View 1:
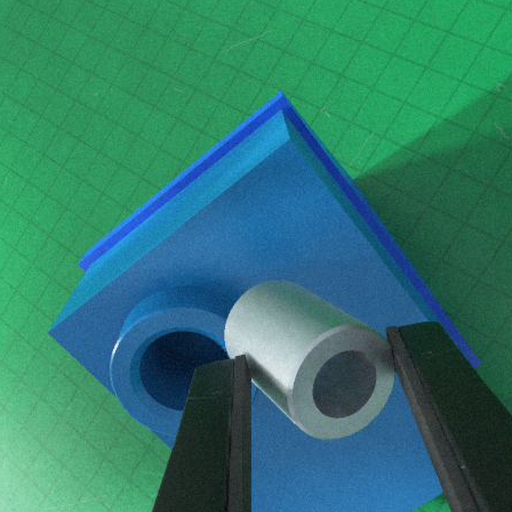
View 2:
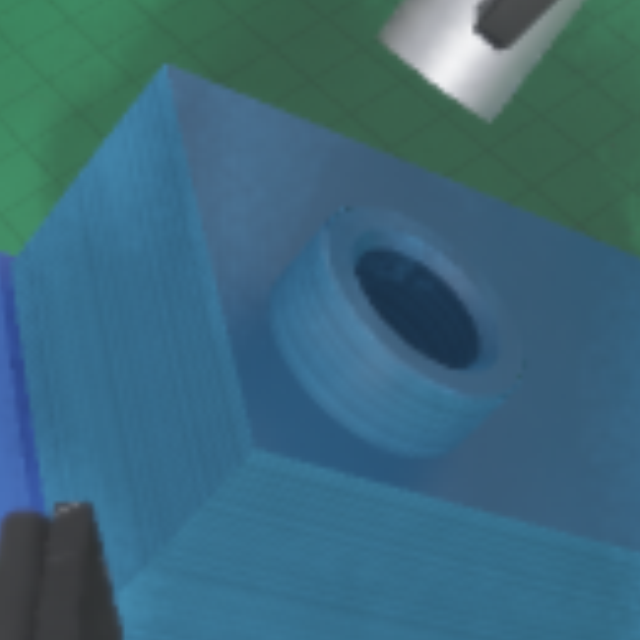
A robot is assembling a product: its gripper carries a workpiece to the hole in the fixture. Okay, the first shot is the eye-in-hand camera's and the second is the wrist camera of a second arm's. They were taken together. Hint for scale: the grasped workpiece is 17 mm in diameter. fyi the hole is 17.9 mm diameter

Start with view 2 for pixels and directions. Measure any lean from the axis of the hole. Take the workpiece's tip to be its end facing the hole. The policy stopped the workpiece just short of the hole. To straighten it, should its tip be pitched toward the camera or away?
Its tip should be pitched away from the camera.
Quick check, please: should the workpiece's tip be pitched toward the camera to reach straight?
No
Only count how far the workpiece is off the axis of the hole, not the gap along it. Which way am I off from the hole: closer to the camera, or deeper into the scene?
Deeper into the scene.
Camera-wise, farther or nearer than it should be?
Farther
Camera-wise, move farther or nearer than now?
Nearer
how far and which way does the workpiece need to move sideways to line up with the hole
16.7 mm right
